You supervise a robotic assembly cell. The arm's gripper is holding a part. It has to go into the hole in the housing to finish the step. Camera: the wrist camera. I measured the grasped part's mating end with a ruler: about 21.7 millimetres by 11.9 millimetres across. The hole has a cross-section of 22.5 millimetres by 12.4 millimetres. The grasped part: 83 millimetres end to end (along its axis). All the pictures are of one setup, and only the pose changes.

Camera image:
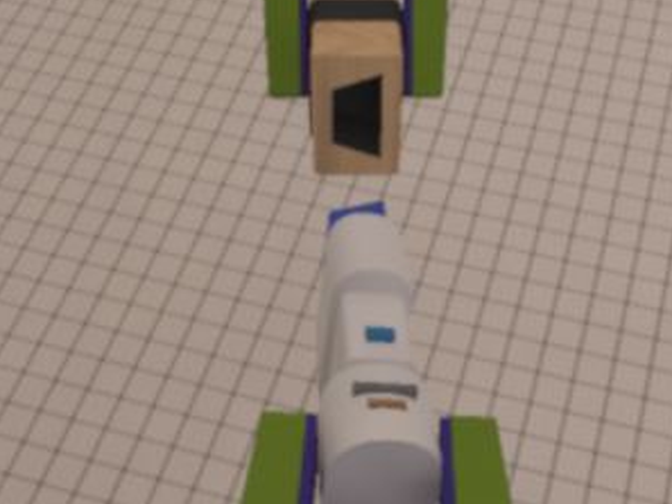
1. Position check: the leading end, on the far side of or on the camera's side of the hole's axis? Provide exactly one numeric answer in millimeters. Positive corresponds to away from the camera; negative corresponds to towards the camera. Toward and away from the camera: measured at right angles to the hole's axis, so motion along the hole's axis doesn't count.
15.0

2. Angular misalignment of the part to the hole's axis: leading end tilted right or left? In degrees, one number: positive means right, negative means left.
-3

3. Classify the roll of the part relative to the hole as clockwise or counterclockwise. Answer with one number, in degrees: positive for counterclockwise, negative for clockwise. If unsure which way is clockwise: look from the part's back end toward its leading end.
-7

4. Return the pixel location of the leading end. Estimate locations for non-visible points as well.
(351, 237)

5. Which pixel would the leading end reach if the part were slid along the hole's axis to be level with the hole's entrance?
(350, 172)

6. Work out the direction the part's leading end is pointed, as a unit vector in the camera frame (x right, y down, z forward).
[-0.07, -0.60, 0.80]

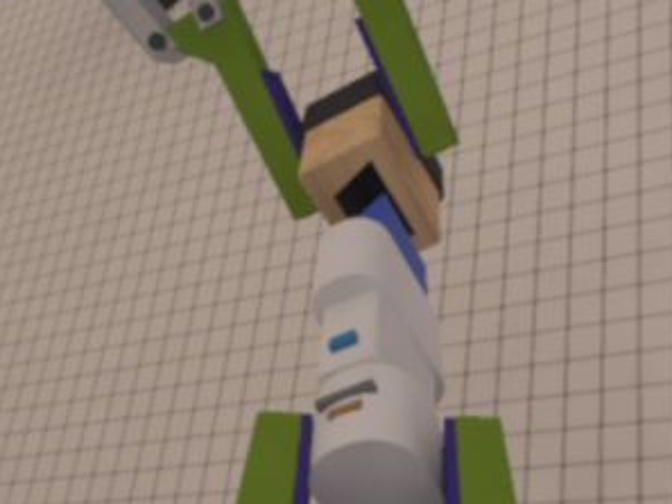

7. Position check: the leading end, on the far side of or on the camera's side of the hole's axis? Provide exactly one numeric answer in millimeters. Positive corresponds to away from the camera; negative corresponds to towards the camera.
3.2

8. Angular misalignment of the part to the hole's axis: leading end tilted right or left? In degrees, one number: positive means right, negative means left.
0

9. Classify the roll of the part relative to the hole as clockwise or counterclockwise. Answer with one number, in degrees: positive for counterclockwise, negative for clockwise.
-2

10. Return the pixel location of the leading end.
(382, 238)

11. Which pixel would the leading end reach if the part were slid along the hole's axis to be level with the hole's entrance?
(383, 221)

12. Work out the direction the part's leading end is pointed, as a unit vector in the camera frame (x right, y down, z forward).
[0.02, -0.60, 0.80]

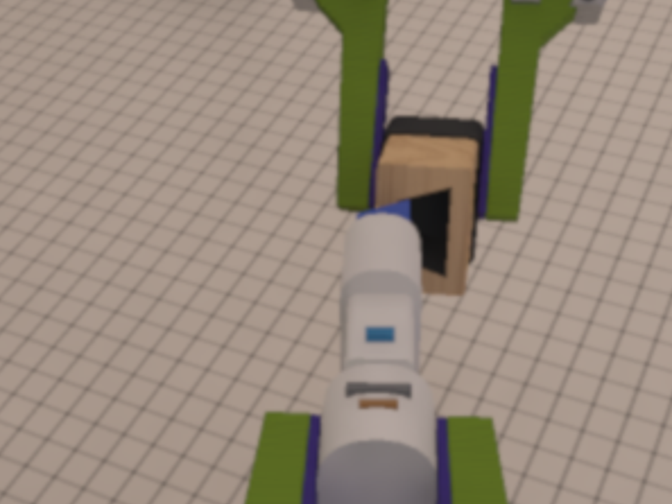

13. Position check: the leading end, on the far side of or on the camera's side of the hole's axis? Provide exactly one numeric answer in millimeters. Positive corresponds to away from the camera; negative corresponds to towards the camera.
2.9

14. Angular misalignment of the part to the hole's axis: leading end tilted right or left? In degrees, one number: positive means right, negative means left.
-8

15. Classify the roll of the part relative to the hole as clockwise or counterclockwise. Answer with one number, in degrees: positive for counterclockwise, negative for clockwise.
0

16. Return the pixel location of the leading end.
(382, 238)

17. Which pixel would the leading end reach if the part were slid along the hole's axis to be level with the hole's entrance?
(384, 233)

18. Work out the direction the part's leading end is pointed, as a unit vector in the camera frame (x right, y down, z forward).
[0.02, -0.60, 0.80]

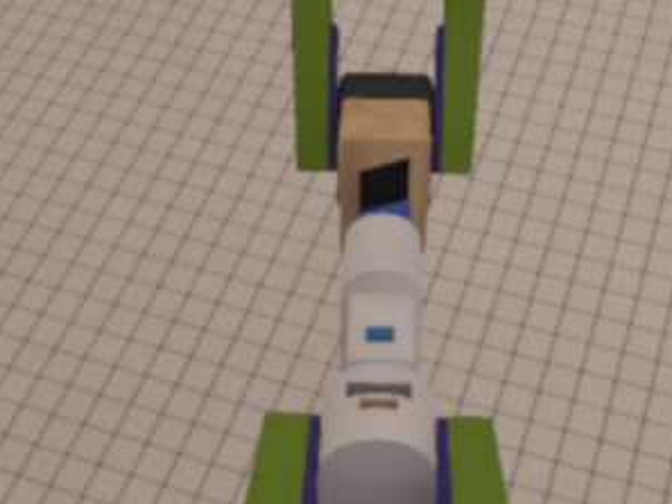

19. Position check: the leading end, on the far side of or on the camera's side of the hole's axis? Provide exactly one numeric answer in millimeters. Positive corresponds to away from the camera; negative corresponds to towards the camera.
0.0

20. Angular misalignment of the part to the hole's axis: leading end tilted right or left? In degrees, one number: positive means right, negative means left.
0

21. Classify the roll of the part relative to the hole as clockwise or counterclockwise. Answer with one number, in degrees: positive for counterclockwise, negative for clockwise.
0

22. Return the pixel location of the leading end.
(382, 238)

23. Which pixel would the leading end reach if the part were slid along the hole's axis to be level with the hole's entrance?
(383, 197)

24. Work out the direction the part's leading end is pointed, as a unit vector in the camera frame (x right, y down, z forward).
[0.02, -0.60, 0.80]

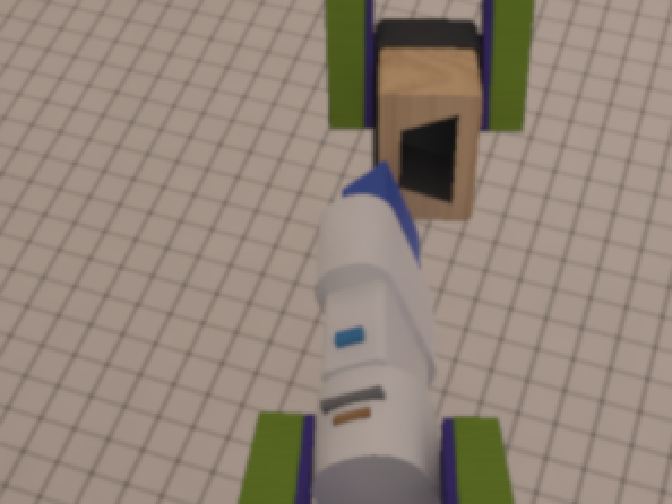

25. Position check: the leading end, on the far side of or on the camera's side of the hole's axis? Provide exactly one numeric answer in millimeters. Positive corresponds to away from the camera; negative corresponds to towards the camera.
9.0

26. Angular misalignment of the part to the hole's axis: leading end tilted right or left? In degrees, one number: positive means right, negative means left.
0

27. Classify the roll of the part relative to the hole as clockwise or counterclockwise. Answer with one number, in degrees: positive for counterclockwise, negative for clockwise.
22

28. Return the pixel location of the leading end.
(377, 203)

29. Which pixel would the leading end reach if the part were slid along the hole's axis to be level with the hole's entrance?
(378, 196)

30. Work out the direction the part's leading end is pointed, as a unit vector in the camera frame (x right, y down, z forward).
[0.01, -0.70, 0.71]

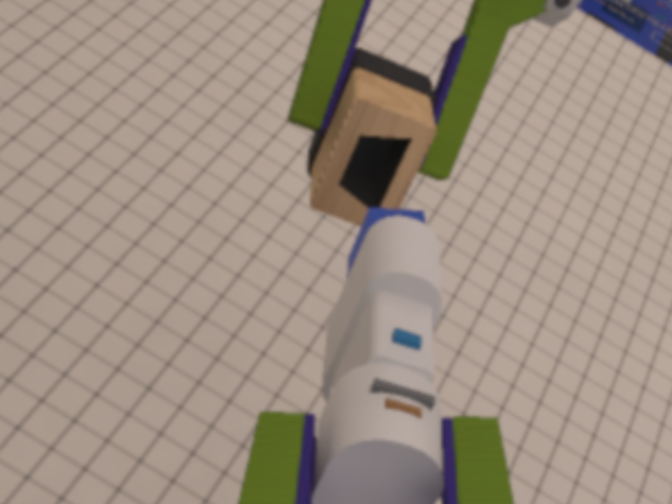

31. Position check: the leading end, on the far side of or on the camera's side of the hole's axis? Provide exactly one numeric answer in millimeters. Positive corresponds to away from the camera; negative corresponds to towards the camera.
5.9

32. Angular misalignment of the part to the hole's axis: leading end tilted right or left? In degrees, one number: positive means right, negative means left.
3

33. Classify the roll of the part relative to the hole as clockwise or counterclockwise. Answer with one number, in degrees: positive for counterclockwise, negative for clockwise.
2

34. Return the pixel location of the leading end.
(382, 238)

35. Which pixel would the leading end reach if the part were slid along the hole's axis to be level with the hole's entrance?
(379, 190)

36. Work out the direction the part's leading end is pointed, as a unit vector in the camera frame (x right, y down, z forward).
[0.02, -0.60, 0.80]

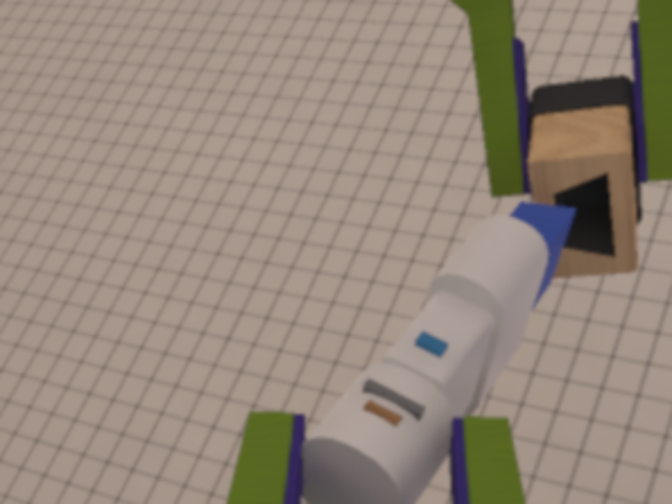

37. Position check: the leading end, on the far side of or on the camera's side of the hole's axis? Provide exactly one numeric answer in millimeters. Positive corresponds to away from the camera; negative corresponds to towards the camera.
-1.8

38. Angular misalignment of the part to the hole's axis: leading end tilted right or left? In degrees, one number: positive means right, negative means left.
20

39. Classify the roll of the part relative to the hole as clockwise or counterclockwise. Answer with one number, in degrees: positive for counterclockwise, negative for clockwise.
-22

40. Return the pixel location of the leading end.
(539, 234)

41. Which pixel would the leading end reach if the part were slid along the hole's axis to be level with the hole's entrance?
(542, 209)

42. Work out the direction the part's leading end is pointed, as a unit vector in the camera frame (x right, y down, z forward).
[0.50, -0.59, 0.63]
